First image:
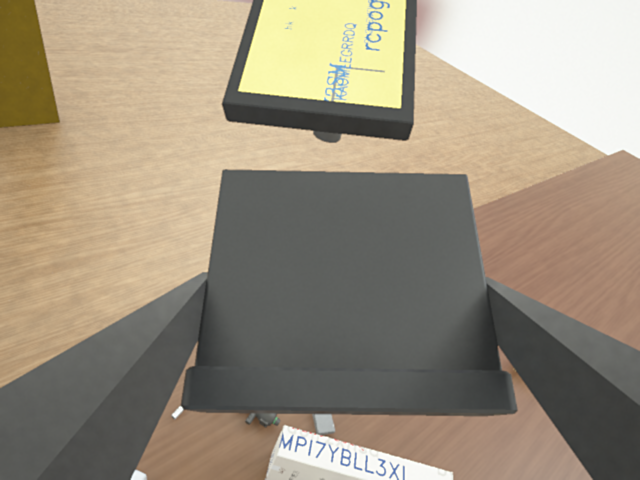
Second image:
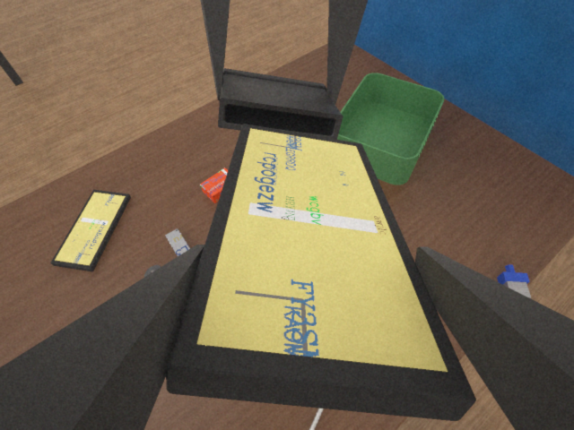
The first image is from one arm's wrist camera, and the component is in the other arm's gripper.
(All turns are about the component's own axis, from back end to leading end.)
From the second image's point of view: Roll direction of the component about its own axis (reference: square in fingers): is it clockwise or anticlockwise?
Clockwise

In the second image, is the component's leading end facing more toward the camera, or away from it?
Away

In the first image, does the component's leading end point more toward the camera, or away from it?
Toward

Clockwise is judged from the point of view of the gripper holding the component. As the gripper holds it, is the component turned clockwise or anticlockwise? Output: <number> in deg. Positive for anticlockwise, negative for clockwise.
-9
